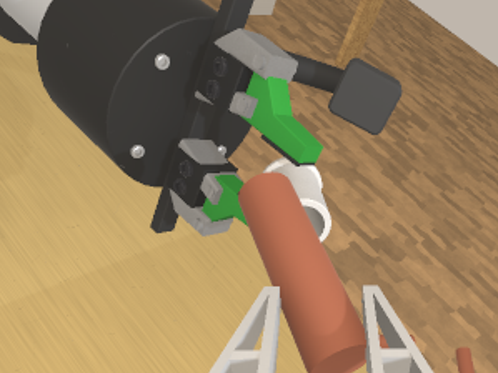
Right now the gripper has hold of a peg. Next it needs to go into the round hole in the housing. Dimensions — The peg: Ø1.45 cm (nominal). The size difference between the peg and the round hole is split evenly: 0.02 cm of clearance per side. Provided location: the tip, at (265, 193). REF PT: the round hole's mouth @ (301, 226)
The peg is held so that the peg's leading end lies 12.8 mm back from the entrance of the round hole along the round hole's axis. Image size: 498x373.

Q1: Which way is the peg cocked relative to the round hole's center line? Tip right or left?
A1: Left
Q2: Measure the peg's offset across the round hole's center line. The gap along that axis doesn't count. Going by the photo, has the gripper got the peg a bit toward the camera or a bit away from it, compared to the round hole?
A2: A bit toward the camera, 20.9 mm.
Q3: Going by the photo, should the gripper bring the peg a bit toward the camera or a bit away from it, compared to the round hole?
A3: A bit away from the camera, 20.9 mm.
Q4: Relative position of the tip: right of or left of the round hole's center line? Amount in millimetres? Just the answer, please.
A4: Left, 7.9 mm
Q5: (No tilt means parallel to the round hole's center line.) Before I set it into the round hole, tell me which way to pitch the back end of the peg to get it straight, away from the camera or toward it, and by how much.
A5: Toward the camera by 18°
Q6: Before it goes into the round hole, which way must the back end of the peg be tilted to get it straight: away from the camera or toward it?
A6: The back end must be tilted 18° toward the camera.
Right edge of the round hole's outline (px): (324, 221)
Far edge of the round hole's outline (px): (304, 245)
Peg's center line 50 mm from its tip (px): (341, 361)
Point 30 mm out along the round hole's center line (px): (317, 288)
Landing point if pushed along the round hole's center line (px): (261, 171)
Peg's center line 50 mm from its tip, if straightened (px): (288, 331)
